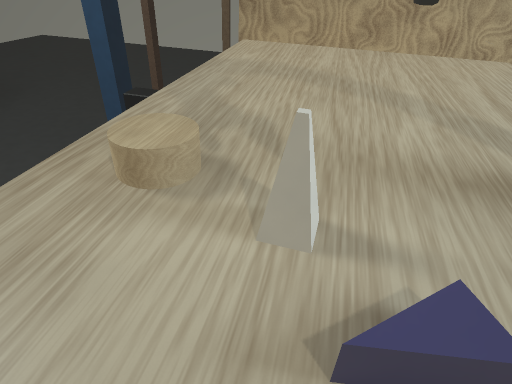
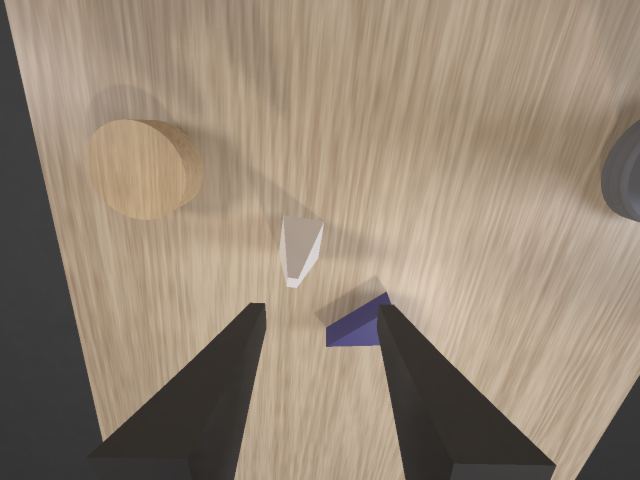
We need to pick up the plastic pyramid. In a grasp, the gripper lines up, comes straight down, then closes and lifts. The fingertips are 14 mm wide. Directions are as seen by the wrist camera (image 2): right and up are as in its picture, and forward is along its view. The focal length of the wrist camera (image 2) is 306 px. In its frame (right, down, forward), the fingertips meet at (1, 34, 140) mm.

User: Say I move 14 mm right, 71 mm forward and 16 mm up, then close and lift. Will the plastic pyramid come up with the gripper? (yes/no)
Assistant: no

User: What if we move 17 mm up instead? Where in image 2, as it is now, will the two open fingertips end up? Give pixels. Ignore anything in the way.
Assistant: (265, 277) and (377, 278)
